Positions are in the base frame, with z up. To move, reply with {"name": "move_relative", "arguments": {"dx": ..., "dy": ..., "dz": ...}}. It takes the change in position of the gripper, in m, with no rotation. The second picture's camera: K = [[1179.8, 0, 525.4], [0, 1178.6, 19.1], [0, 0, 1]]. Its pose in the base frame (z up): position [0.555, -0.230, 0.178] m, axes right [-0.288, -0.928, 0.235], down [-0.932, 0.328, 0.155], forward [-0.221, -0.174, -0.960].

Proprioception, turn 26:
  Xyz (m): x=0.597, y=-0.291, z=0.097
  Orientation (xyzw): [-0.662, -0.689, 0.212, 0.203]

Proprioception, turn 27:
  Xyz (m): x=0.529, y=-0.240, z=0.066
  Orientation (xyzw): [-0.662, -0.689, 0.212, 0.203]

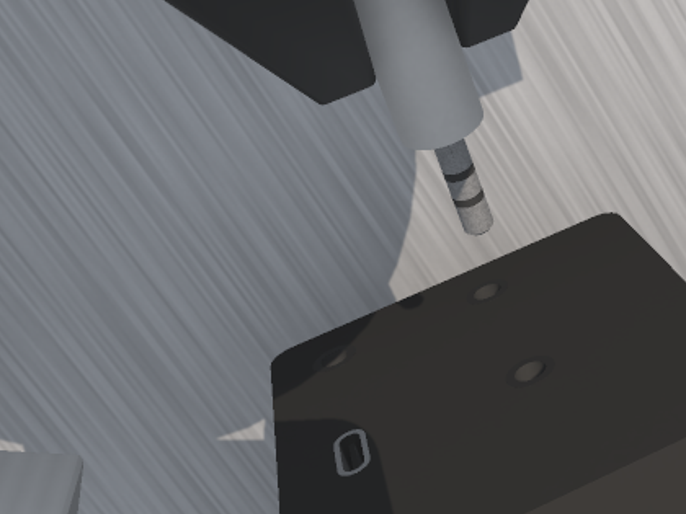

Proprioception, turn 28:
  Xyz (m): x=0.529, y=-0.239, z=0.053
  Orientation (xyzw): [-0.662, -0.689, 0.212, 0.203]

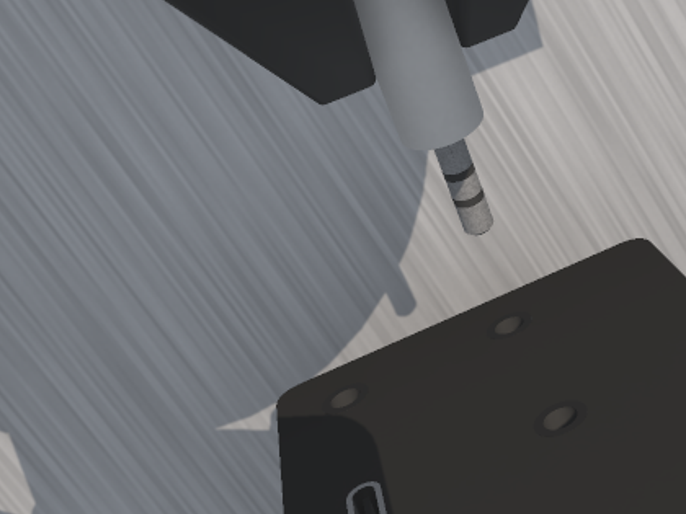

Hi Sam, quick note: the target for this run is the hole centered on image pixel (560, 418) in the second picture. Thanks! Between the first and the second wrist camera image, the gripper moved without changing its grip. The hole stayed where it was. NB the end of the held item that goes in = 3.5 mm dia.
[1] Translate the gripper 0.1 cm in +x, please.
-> {"name": "move_relative", "arguments": {"dx": 0.001, "dy": 0.000, "dz": 0.000}}

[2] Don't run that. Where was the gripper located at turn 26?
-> x=0.597, y=-0.291, z=0.097

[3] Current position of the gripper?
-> x=0.529, y=-0.239, z=0.053

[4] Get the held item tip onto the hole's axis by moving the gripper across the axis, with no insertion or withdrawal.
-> {"name": "move_relative", "arguments": {"dx": 0.000, "dy": -0.001, "dz": 0.000}}
